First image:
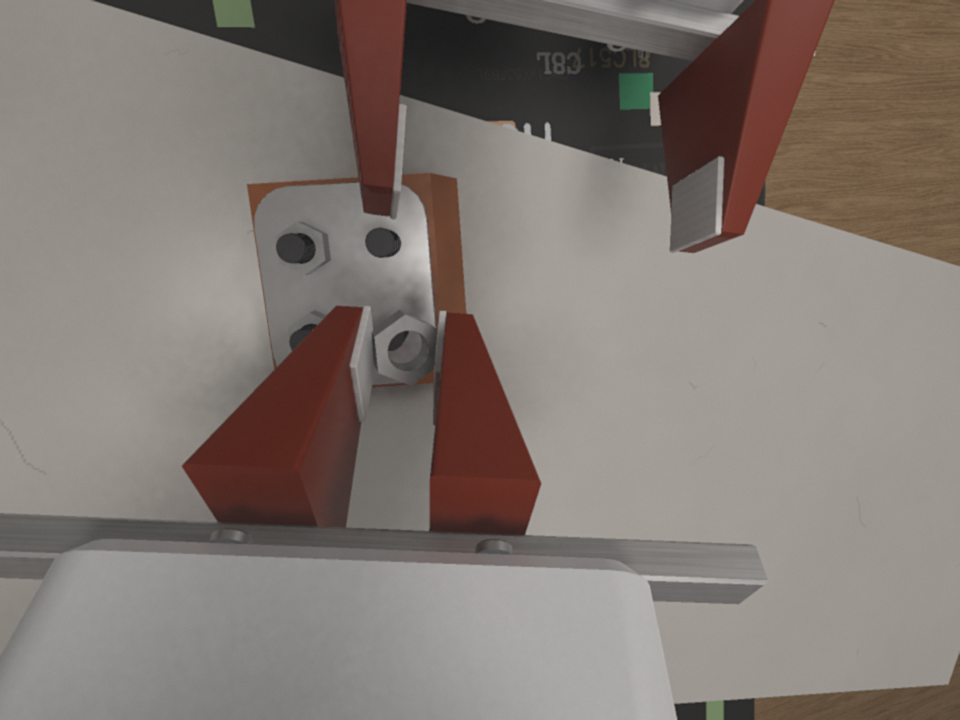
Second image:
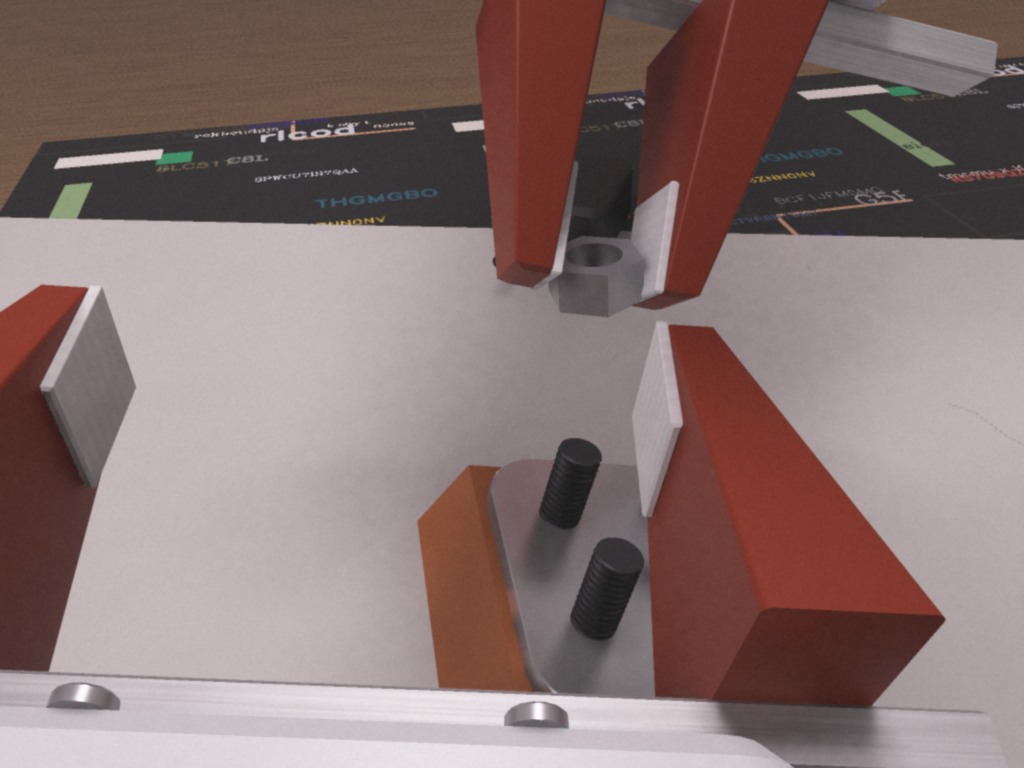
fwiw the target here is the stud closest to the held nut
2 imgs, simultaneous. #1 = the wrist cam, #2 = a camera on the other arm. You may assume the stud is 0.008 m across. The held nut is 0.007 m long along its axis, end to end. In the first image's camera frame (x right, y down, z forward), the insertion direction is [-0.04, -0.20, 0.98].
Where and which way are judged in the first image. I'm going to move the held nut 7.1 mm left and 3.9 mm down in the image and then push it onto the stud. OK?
No. Swing the held nut's rear end 17° left and 2° up in the image, pivoting on its leading end. Then make that move, and push it straight on.
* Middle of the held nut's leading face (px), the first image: [402, 343]
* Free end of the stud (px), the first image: [389, 337]
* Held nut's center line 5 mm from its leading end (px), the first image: [406, 349]
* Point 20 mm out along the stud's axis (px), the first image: [377, 351]
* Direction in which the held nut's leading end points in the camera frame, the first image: [-0.33, -0.23, 0.92]
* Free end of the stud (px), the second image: [581, 450]
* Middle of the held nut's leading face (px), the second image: [595, 296]
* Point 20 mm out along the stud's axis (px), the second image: [613, 354]
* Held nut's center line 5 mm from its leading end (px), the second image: [594, 266]
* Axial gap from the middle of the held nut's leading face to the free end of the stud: 31.8 mm
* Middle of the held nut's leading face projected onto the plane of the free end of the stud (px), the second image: [545, 460]
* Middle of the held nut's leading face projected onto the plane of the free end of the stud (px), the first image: [415, 323]
